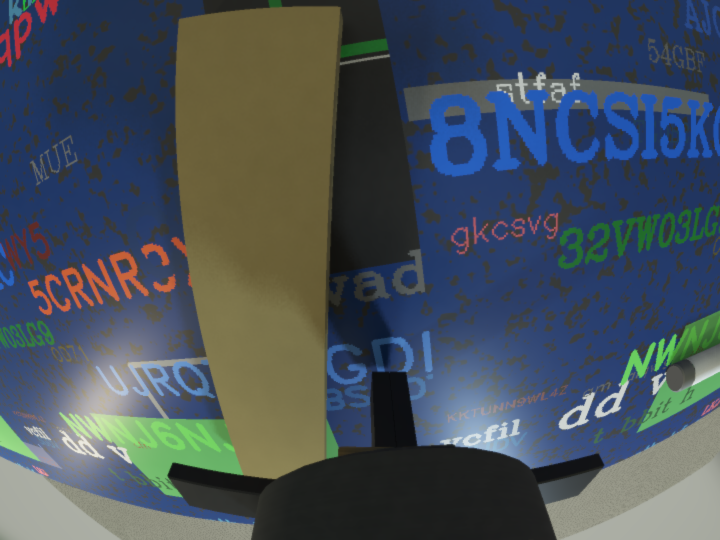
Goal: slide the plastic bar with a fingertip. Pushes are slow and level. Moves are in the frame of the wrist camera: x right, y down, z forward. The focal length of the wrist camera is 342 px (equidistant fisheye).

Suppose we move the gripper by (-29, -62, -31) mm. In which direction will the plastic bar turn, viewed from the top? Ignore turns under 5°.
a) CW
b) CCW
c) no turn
b

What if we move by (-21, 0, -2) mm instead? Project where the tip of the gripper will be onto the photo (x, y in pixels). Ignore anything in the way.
(334, 385)

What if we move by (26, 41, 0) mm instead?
(443, 464)

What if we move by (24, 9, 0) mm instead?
(444, 401)
